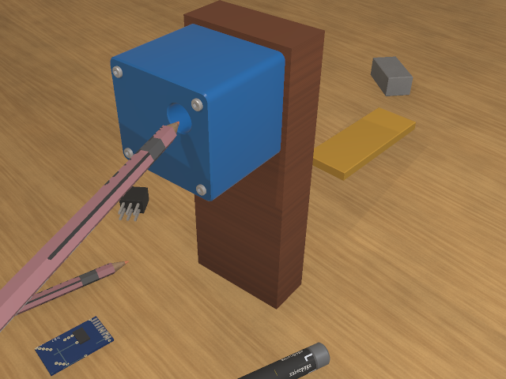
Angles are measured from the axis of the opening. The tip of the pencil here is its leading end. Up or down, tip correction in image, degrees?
Down 9°

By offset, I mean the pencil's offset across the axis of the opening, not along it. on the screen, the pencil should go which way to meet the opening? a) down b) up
b

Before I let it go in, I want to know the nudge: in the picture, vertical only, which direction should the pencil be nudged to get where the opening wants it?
Up

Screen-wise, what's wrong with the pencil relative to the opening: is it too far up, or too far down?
It's too far down on the screen.

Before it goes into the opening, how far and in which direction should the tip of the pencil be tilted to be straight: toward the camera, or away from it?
20° toward the camera

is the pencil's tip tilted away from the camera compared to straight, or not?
yes

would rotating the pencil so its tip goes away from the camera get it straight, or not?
no
